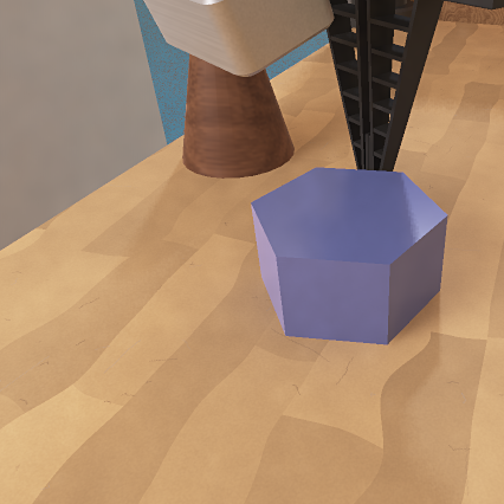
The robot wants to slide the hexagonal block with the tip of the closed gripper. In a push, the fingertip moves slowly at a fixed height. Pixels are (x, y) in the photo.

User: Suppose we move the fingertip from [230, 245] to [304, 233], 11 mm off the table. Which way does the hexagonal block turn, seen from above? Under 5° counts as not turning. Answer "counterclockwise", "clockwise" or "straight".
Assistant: clockwise
